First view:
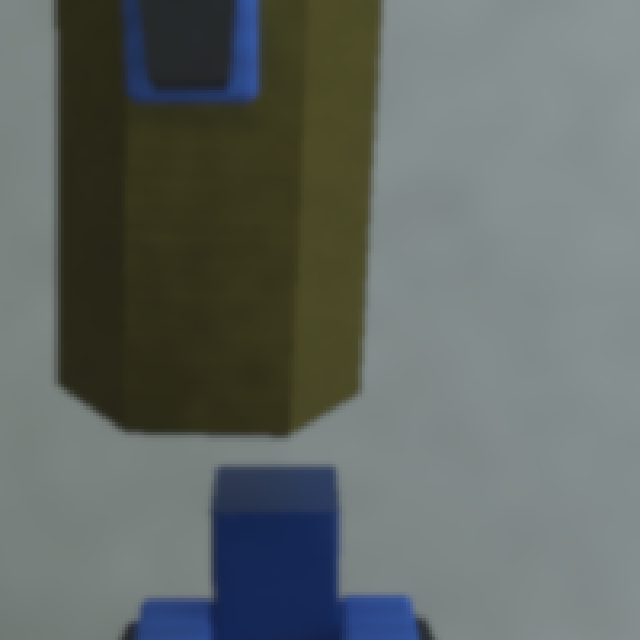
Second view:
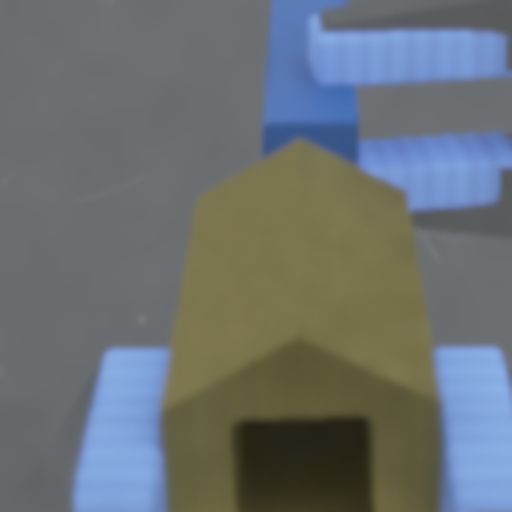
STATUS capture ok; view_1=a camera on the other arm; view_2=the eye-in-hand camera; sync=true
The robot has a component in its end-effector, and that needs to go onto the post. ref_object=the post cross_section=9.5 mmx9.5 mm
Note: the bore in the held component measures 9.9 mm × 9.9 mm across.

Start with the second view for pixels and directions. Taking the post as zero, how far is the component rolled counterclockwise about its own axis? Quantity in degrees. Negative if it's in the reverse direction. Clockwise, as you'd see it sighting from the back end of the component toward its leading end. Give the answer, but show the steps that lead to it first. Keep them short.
Across its leading end, its midline runs from (200, 249) to (406, 242)
Matched to the post, that would run from (200, 246) to (406, 245)
So it's rolled about 2° counterclockwise
=> 2
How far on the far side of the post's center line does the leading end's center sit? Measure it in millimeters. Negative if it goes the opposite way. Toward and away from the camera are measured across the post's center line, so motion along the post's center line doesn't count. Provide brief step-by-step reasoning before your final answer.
The second view: leading end at (303, 246), post at (311, 166)
The first view: leading end at (209, 392), post at (275, 487)
Let g be the gap along the axis, d the offset away from the second view's camera, and s the offset to the right in the second view
s ≈ -0.7 mm
In the second view it looks 7.7 mm out along the axis: 0.44 g + 0.9 d + 0.01 s = 7.7
In the first view it looks 7.2 mm out along the axis: 0.93 g - 0.37 s = 7.2
Solving: g = 7.5 mm, d = 4.9 mm
=> 4.9
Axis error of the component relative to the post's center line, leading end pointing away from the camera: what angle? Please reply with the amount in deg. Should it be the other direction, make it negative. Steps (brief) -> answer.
Leading end at (303, 246)
30 mm back along its center line: (303, 425)
If it were straight, that would be at (303, 440)
The difference has a component of 15.2 px closer to the camera
At about 10.89 px/mm, that's 15.2 / 10.89 = 1.4 mm
Its back end leans asin(1.4 / 30) = 3° that way, so its leading end points farther from the camera
=> 3
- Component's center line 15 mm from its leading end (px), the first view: (214, 194)
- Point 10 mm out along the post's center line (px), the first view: (274, 361)
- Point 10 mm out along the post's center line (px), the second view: (311, 213)
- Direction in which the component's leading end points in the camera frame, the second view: [-0.03, -0.34, 0.94]
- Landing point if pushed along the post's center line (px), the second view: (304, 209)
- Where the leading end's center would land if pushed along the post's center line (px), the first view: (211, 485)
